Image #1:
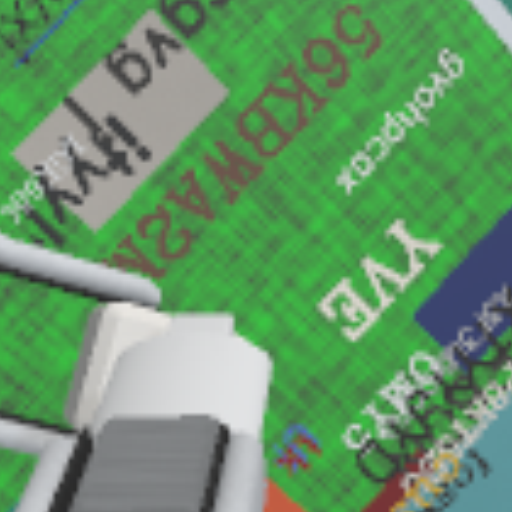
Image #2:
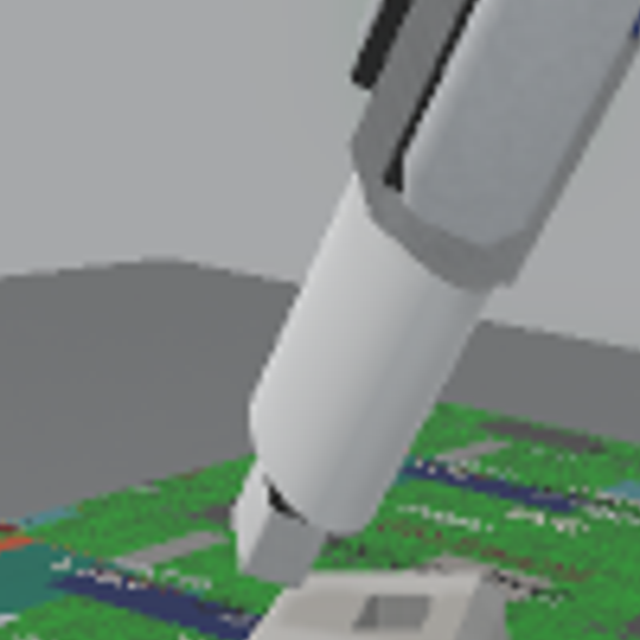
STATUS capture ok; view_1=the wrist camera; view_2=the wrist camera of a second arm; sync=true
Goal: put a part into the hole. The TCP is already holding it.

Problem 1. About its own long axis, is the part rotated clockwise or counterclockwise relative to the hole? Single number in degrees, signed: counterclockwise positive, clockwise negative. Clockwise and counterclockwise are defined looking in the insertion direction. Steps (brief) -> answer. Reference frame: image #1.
Across its leading end, its midline runs from [173, 331] to [234, 330]
Matched to the hole, that would run from [174, 321] to [233, 340]
So it's rolled about 22° counterclockwise
Final answer: 22
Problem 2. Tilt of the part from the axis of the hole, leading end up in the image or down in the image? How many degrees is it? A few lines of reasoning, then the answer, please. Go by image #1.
Leading end at [203, 331]
30 mm back along its center line: [159, 483]
If it were straight, that would be at [272, 330]
The difference has a component of 154.8 px down in the image
At about 11.26 px/mm, that's 154.8 / 11.26 = 13.7 mm
Its rear end leans asin(13.7 / 30) = 27° that way, so its leading end points up in the image
Final answer: 27° up
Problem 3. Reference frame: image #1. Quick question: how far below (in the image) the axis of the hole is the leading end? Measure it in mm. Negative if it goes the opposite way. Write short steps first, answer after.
Leading end at [203, 331], hole at [156, 399]
Gap along the axis ≈ 3.3 mm
Pushed straight in, it lands at [198, 331]
Its miss has a component of 67.7 px up in the image
Scale that way ≈ 8.81 px/mm
Offset = 67.7 / 8.81 = 7.7 mm
Final answer: -7.7
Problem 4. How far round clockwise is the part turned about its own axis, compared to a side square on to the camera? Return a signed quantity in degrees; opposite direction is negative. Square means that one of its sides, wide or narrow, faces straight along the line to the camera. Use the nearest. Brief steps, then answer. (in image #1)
Across its leading end, its midline runs from [173, 331] to [234, 330]
Square to the camera, that would run from [173, 322] to [233, 340]
So it's rolled about 20° counterclockwise
Final answer: -20
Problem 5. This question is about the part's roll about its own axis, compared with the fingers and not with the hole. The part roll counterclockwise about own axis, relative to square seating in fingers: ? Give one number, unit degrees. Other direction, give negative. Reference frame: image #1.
0
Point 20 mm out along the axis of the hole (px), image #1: [190, 409]
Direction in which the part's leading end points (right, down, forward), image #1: [0.01, -0.55, 0.84]
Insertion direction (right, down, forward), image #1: [-0.34, -0.10, 0.94]
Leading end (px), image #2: [265, 550]
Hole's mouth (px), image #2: [395, 611]
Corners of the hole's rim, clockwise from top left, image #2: [372, 593], [436, 593], [419, 630], [350, 630]
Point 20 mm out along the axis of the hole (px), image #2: [363, 292]
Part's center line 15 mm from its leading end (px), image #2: [357, 364]
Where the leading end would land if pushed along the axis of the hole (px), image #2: [272, 598]
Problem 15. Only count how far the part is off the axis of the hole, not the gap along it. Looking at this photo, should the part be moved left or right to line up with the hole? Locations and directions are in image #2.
It should be moved right.
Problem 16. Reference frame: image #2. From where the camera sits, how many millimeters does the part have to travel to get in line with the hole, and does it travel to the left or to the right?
7.8 mm, to the right
